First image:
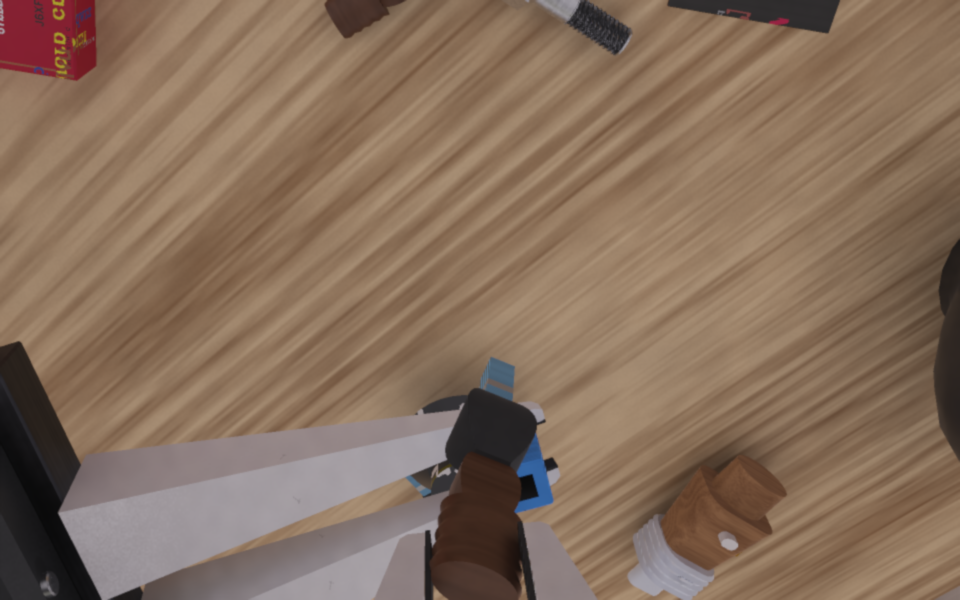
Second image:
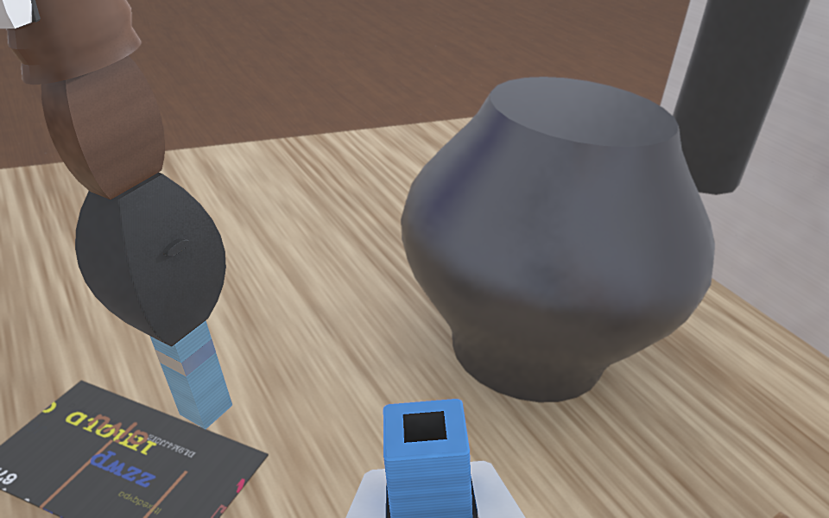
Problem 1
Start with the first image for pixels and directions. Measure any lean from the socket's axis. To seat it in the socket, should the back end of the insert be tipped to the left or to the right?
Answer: right

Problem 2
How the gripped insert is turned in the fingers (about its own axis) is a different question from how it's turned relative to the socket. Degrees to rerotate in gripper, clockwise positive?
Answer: -27°

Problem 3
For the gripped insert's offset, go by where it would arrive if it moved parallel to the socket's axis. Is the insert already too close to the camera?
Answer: Yes

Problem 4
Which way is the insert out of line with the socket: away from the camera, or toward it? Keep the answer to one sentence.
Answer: It is out of line toward the camera.

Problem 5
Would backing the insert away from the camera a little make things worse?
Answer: No
